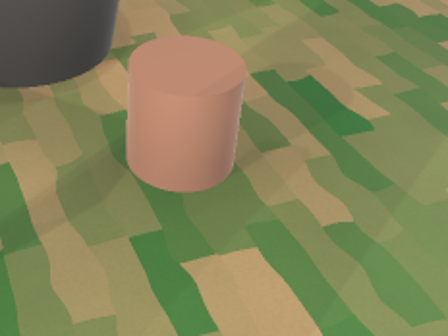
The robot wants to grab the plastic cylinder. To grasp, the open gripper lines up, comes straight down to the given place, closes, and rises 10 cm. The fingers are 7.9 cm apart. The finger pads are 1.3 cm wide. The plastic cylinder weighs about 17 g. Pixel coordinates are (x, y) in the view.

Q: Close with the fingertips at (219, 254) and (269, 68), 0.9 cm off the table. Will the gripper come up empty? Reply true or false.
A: true
